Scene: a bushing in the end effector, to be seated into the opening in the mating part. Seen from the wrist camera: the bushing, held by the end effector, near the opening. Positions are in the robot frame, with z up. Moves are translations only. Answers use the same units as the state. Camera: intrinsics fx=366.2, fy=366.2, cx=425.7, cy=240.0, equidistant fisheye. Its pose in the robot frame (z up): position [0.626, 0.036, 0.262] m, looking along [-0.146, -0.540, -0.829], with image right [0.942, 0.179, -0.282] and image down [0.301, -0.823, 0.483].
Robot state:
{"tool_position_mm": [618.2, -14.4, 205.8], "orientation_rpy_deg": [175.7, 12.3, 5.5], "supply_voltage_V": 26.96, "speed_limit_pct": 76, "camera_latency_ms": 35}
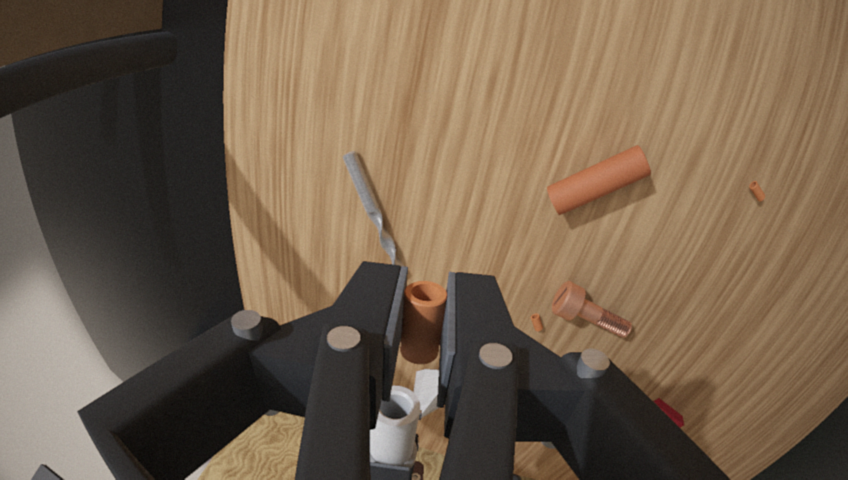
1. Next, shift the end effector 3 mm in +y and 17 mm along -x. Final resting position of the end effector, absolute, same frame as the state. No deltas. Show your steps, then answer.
Now at [618.2, -14.4, 205.8]
Move by [-17.0, 3.0, 0.0]
x: 618.2 - 17.0 = 601.2
y: -14.4 + 3.0 = -11.4
z: 205.8 + 0.0 = 205.8
Answer: [601.2, -11.4, 205.8]
